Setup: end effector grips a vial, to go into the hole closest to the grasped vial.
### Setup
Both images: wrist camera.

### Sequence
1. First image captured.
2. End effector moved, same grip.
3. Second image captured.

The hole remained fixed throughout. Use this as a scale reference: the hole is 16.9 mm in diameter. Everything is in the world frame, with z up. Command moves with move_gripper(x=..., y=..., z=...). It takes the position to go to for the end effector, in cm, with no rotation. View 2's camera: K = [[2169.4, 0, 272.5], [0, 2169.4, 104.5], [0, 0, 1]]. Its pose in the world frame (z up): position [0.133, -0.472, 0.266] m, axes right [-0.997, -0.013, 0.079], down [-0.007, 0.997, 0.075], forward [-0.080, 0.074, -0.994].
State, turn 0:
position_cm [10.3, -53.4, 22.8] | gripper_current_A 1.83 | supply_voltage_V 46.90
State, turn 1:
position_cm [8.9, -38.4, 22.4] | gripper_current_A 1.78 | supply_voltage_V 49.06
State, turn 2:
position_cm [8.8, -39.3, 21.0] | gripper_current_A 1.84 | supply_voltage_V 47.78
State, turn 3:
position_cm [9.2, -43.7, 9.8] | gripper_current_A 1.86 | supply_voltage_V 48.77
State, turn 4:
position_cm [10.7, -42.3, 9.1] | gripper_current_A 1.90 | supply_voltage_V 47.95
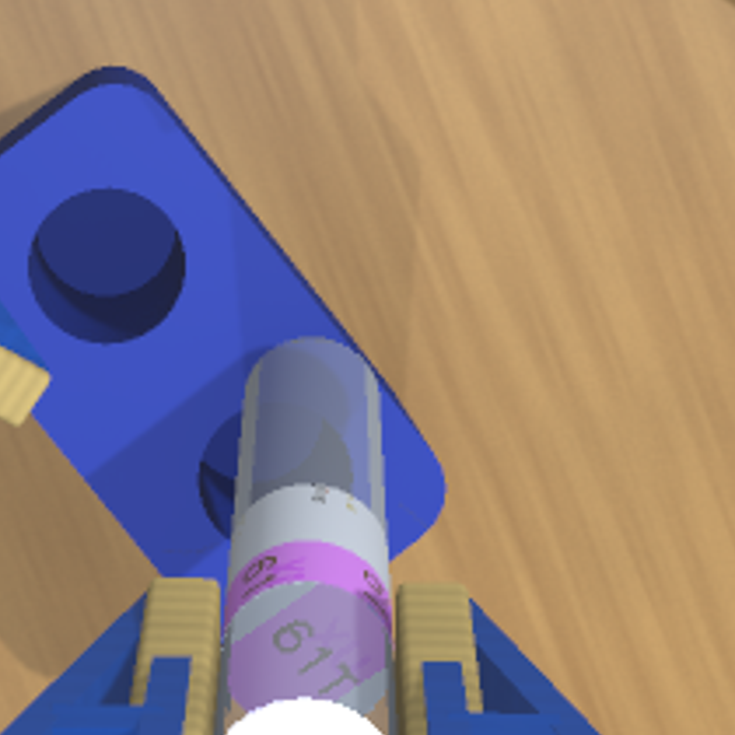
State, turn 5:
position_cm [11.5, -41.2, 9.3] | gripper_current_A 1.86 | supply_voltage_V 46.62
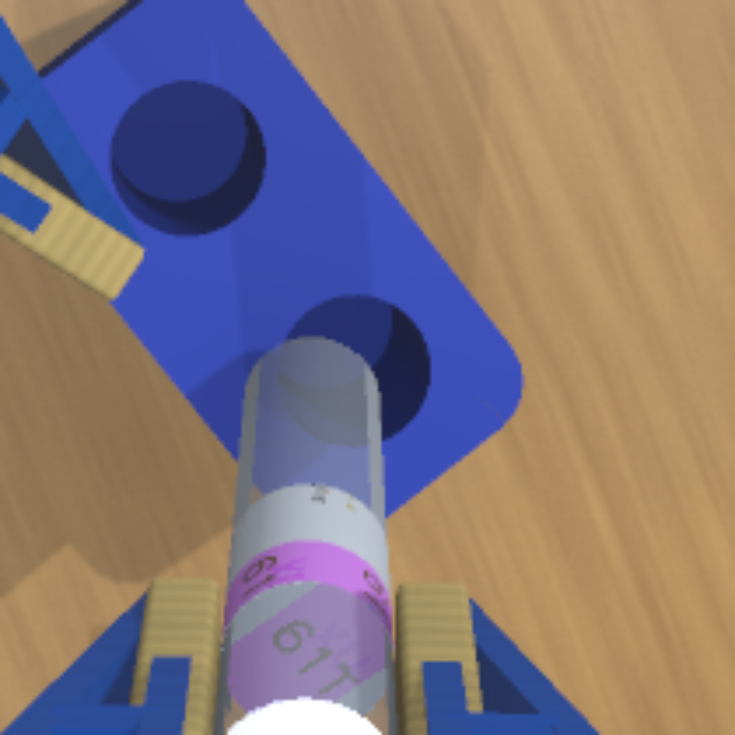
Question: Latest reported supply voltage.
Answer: 46.62 V
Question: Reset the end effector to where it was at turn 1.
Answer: move_gripper(x=8.9, y=-38.4, z=22.4)
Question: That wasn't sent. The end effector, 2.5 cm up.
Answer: move_gripper(x=11.5, y=-41.2, z=11.8)
